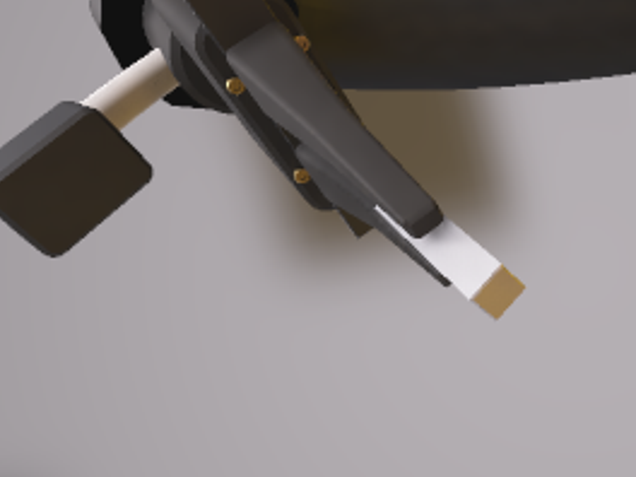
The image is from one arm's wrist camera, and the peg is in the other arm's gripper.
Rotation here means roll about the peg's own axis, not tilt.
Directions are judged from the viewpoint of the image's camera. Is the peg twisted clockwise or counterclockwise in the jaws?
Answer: counterclockwise
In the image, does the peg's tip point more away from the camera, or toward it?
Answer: toward
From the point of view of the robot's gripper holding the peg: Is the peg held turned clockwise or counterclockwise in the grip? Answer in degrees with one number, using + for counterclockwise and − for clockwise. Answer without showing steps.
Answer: -14
